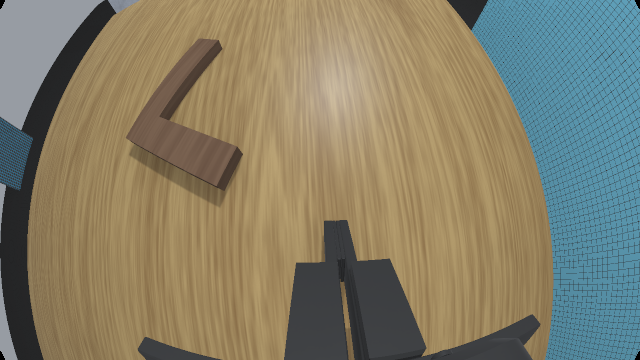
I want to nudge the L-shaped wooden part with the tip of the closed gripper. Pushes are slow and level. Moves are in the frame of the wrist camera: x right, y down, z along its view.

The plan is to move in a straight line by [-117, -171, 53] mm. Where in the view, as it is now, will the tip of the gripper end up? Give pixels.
[210, 35]

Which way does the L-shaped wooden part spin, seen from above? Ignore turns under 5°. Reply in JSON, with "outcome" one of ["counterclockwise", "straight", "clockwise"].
{"outcome": "counterclockwise"}
